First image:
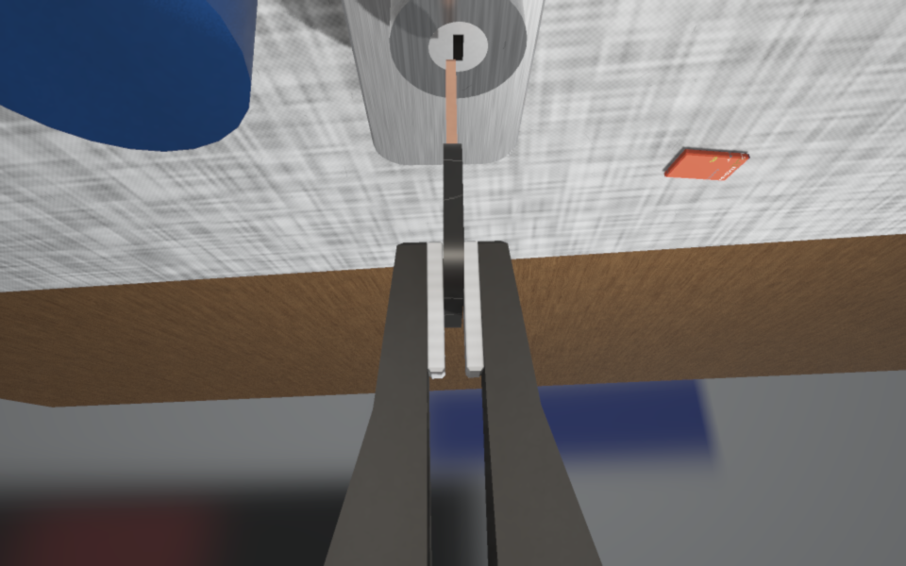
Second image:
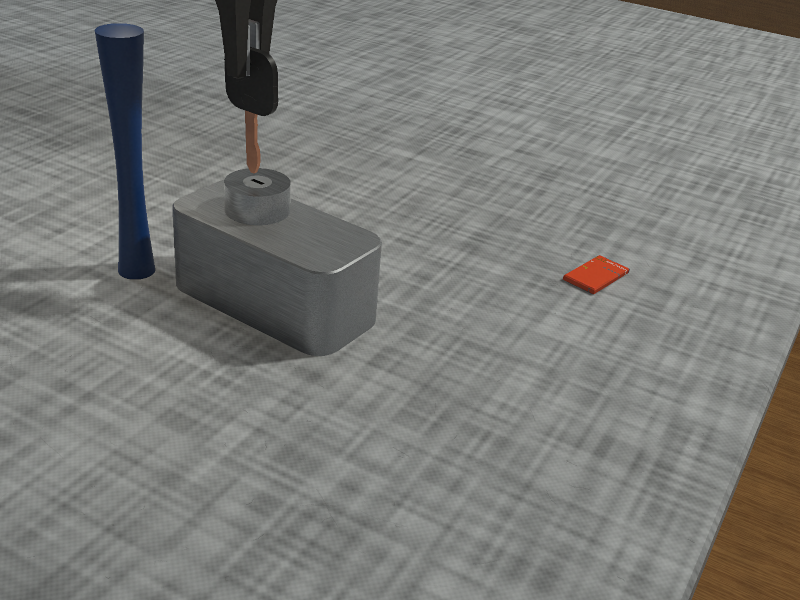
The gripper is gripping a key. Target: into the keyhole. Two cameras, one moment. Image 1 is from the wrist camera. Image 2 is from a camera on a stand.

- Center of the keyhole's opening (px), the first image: (458,47)
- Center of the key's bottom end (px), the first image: (450,63)
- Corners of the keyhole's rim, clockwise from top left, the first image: (453,34), (463,34), (463,60), (452,60)
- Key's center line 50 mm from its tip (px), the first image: (452,291)
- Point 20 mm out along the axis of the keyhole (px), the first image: (461,124)
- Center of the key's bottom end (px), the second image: (253,172)
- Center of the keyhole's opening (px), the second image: (257,181)
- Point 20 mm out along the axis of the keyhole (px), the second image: (257,138)
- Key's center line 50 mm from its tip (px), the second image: (250,57)
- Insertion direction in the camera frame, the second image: [-0.08, 0.85, 0.53]
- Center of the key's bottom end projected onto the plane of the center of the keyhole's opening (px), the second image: (253,182)
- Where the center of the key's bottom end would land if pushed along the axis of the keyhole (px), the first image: (450,45)
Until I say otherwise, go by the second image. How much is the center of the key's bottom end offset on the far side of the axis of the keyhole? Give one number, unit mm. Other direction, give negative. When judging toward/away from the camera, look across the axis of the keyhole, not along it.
-0.9
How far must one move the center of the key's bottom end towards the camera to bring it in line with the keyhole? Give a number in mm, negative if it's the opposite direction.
-0.9
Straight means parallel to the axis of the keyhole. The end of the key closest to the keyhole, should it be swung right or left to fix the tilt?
It should be swung left.
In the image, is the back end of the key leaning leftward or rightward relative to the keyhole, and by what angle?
Leftward, 2°
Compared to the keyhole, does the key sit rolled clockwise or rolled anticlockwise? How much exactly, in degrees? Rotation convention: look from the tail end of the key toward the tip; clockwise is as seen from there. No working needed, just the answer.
0 degrees
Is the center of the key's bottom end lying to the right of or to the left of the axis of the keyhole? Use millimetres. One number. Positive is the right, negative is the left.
-1.5
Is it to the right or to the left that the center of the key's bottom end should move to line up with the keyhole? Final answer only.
Right
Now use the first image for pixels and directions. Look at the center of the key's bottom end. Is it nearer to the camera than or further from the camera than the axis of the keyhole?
Nearer
